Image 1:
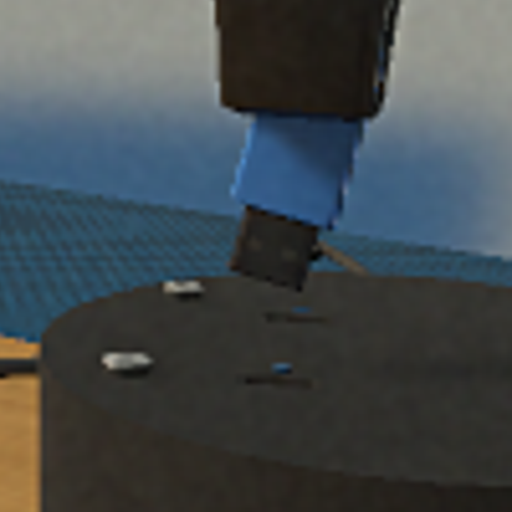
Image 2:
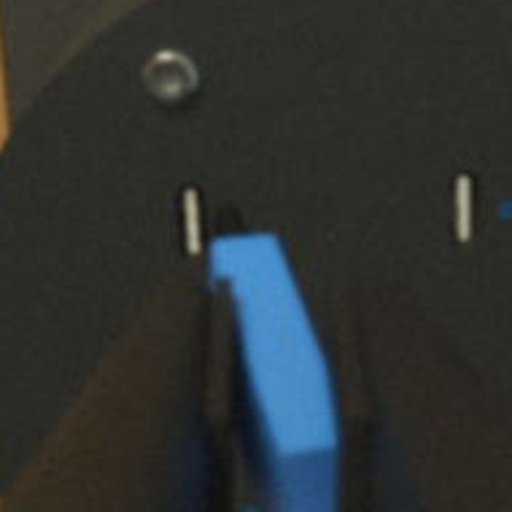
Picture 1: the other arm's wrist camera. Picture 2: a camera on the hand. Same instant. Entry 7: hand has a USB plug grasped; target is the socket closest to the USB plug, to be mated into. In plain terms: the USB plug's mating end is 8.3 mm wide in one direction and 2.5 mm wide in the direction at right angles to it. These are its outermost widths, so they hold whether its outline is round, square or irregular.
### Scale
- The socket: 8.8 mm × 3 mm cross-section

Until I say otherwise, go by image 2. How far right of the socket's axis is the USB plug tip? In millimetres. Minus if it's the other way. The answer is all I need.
4

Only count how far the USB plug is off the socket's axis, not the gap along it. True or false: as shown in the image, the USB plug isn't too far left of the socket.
True

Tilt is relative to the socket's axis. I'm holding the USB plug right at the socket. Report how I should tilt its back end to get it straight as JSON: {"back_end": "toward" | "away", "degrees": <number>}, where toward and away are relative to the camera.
{"back_end": "toward", "degrees": 10}

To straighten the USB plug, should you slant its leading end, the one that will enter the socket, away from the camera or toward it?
away

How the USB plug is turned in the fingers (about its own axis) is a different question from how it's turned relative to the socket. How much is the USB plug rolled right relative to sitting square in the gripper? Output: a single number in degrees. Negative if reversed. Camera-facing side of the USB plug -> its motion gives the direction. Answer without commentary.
1

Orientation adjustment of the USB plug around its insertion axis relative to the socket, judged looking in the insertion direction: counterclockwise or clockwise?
counterclockwise

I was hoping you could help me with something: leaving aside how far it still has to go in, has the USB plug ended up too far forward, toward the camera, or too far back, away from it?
forward
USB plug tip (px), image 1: [264, 280]
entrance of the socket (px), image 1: [278, 381]
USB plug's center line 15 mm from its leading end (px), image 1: [305, 141]
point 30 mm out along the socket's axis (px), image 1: [295, 85]
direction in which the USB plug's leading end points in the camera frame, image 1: [-0.28, 0.95, 0.11]
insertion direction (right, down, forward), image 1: [-0.06, 0.95, 0.30]
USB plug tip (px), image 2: [226, 240]
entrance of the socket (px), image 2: [191, 224]
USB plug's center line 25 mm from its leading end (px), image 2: [291, 439]
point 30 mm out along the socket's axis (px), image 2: [169, 382]
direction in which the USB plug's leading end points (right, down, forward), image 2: [-0.21, -0.40, 0.89]
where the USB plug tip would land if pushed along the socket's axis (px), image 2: [229, 201]
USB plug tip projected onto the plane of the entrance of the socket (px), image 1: [259, 369]

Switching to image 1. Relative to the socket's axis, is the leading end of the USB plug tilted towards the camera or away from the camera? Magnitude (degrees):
towards, 11°

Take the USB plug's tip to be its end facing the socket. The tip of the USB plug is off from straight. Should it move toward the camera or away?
away
